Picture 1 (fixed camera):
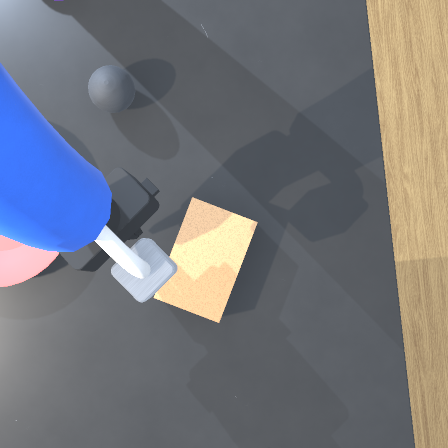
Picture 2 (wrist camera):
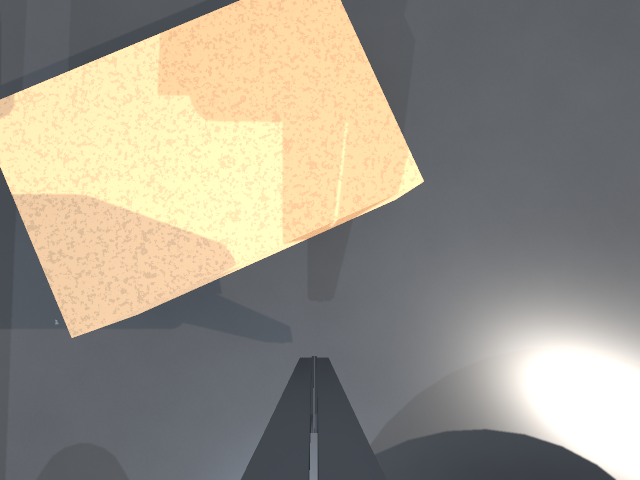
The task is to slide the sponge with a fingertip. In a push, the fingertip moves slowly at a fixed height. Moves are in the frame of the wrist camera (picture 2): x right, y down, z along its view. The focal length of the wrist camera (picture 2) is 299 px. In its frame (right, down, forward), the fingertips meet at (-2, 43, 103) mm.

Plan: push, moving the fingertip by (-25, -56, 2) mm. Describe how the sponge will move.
It slides along with almost no turn.

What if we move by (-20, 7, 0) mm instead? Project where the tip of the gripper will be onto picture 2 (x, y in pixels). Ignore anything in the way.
(257, 384)

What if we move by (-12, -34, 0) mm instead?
(278, 266)
